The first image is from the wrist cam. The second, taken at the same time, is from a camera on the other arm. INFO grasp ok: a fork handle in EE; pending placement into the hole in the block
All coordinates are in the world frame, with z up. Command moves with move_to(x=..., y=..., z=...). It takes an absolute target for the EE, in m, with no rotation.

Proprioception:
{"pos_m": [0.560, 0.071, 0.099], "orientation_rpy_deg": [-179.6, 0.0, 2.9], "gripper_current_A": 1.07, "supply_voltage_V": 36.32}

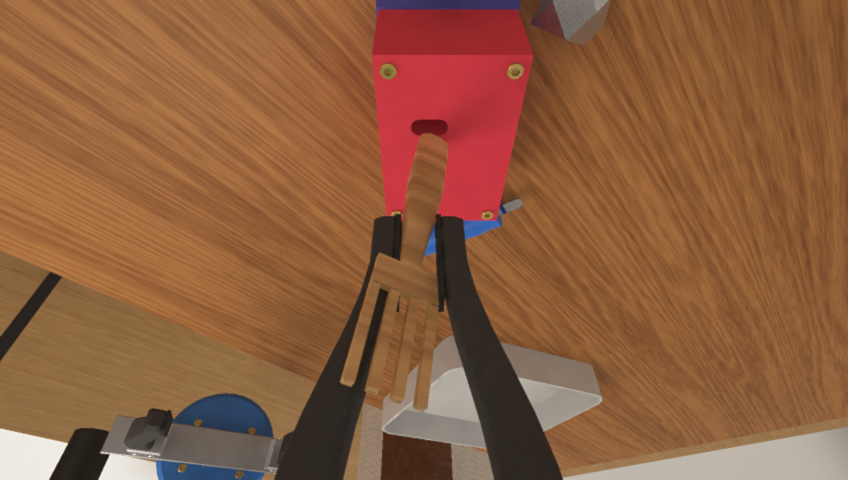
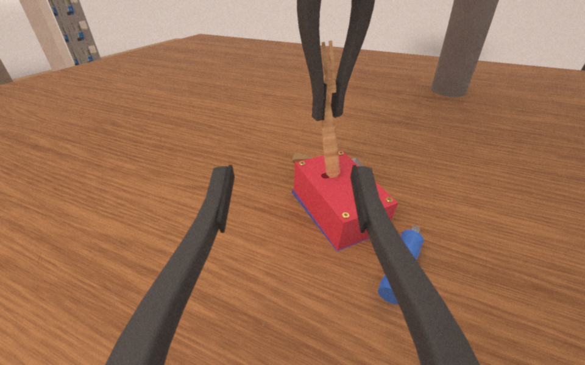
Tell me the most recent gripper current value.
1.07 A
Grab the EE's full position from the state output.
[0.560, 0.071, 0.099]
